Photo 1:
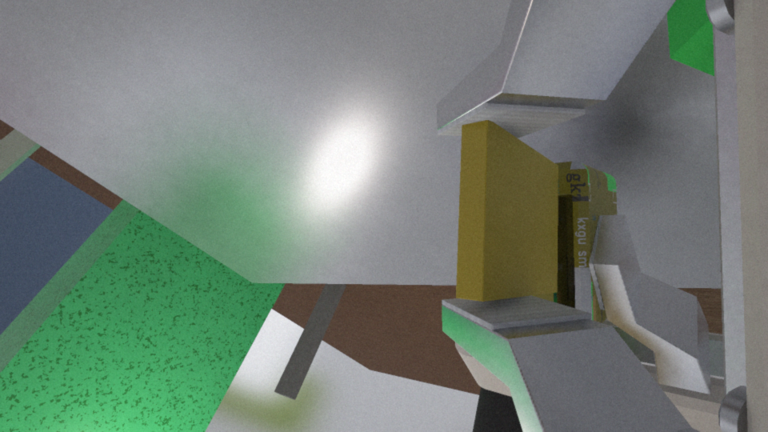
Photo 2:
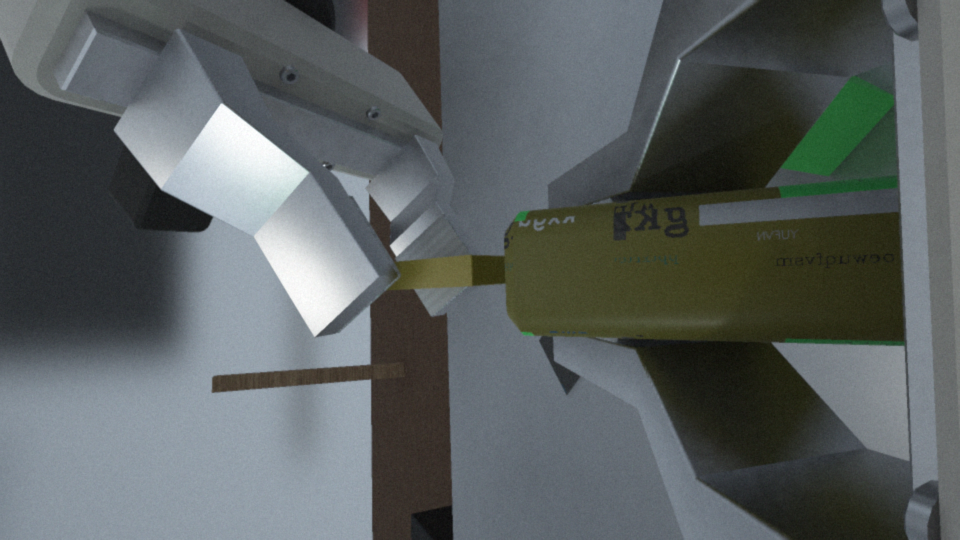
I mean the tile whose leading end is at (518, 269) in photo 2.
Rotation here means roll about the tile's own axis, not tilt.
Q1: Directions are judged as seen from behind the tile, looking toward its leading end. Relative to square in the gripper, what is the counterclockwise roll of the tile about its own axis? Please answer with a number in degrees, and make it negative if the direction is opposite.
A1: 0
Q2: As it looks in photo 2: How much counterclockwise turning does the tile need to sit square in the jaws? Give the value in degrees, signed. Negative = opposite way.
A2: 0
